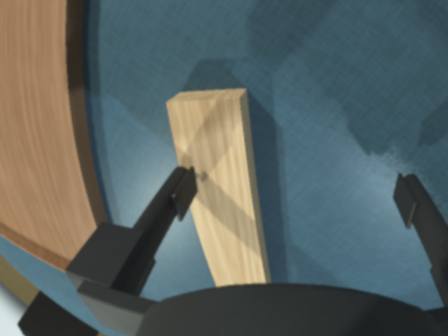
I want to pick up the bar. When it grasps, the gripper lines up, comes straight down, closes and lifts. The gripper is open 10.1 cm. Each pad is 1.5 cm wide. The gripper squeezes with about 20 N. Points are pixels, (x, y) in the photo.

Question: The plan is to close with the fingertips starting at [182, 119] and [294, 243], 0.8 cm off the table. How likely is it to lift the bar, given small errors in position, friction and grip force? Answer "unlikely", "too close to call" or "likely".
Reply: unlikely
